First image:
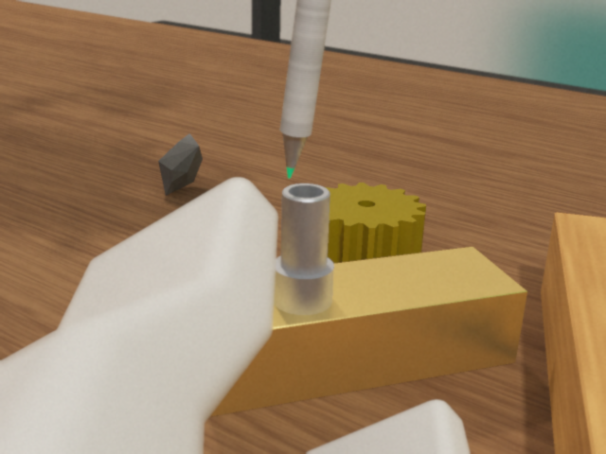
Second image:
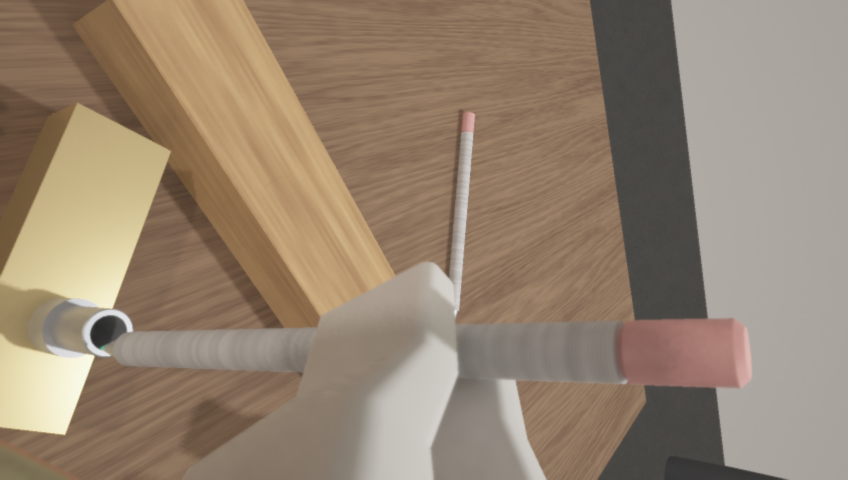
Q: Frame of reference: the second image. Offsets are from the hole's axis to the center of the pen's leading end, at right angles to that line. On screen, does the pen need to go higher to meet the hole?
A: Yes

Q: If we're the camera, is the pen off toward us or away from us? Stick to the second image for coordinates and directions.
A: toward us

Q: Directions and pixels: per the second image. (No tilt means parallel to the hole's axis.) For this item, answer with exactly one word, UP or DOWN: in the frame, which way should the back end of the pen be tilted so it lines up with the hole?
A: DOWN

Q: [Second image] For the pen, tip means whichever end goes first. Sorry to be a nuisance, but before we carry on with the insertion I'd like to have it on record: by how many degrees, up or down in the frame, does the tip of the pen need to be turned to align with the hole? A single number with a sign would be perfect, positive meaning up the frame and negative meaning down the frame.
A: +5°

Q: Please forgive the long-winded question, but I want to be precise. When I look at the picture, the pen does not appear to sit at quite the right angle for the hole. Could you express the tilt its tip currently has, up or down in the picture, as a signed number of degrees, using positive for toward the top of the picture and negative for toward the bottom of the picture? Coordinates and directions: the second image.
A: -5°

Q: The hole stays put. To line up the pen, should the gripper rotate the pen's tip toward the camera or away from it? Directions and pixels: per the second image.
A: Rotate the tip 4° away from the camera.

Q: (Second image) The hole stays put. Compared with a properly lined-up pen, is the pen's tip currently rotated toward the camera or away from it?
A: The tip is rotated 4° toward the camera.

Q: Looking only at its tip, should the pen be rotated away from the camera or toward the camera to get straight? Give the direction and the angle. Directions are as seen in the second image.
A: Away from the camera, 4°
